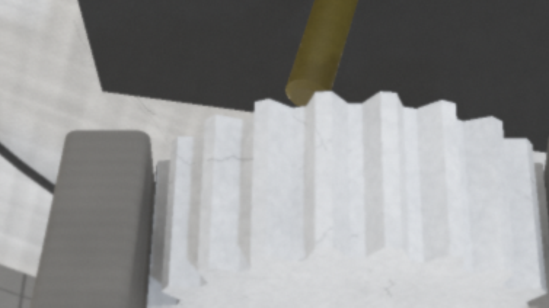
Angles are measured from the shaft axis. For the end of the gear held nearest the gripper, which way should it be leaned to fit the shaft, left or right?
left
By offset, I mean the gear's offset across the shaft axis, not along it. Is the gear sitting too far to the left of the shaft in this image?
No
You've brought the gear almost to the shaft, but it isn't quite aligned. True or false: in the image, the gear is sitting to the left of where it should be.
False
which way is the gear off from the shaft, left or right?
right
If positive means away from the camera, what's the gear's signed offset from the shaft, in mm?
-8.9 mm
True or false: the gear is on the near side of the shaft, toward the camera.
True
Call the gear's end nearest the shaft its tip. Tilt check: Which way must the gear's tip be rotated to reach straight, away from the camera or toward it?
The tip must be rotated 9° away from the camera.
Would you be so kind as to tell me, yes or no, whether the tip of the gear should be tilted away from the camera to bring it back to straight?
Yes
